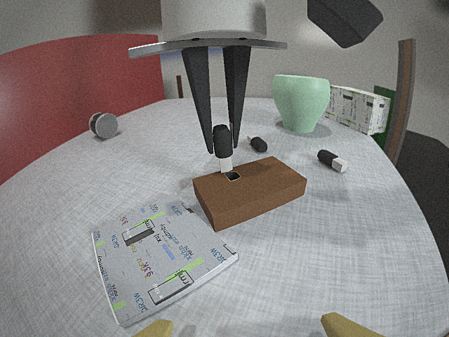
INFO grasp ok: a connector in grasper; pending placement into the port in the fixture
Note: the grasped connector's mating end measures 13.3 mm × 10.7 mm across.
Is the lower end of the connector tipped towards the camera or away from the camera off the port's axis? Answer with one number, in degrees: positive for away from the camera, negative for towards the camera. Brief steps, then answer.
If it were straight, the connector would be seen about 59° from end-on
It's seen about 56° from end-on
Its top leans 59 - 56 = 3° towards the camera, so its lower end points away from the camera
Answer: 3
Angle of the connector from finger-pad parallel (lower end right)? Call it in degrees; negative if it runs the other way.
4
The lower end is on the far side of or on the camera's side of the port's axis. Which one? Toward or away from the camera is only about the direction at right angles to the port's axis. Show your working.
Lower end at (226, 167), port at (232, 175)
Gap along the axis ≈ 4.7 mm
Pushed straight in, it lands at (226, 172)
Its miss has a component of 3.7 px away from the camera
Scale that way ≈ 0.58 px/mm
Offset = 3.7 / 0.58 = 6.4 mm
Answer: far side
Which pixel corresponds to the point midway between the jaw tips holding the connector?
(222, 150)
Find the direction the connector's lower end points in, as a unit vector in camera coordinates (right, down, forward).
[0.12, 0.81, 0.57]
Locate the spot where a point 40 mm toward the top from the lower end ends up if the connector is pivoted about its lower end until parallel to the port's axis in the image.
(223, 126)
